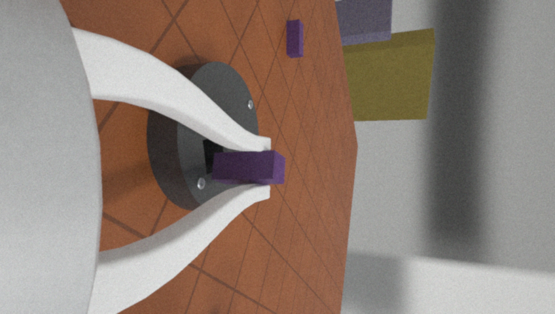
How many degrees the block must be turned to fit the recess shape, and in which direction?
27° counterclockwise

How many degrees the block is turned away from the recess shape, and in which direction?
27° clockwise

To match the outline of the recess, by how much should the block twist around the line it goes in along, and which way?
Anticlockwise, 27°.

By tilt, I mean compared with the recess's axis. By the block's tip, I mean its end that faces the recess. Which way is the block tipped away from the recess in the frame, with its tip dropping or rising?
dropping

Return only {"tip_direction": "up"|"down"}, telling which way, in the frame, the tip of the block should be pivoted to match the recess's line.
{"tip_direction": "up"}

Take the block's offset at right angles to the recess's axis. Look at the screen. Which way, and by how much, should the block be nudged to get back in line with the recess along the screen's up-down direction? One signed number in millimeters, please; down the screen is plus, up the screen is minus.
-8.2 mm

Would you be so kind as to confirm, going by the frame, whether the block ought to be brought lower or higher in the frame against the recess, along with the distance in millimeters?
Higher, 8.2 mm

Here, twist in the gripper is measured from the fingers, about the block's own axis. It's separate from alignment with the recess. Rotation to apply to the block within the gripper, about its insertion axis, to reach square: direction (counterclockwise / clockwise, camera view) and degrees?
counterclockwise, 14°

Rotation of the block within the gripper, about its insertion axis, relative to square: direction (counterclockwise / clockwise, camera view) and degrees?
clockwise, 14°

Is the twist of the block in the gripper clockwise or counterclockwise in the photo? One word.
clockwise
